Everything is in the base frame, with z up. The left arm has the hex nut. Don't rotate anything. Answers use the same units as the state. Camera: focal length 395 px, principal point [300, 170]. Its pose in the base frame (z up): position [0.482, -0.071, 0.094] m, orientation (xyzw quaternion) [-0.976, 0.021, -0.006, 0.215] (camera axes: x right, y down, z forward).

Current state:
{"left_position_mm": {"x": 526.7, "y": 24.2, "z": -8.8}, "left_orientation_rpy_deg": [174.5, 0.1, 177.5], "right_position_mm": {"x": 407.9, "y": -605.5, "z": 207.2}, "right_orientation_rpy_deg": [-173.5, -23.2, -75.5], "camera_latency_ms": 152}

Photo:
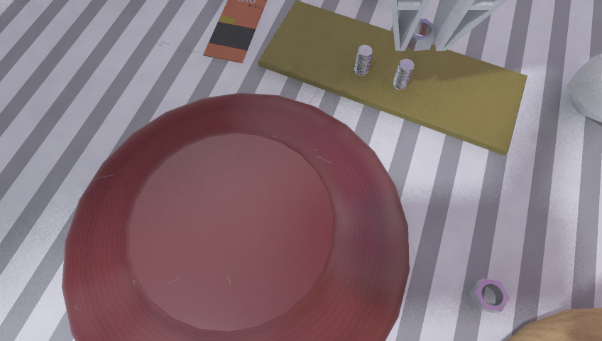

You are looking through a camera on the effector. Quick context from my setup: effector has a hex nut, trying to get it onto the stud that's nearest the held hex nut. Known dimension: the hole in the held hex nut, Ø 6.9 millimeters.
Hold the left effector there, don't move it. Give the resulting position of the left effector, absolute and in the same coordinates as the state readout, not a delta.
{"x": 526.7, "y": 24.2, "z": -8.8}

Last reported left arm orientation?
[174.5, 0.1, 177.5]
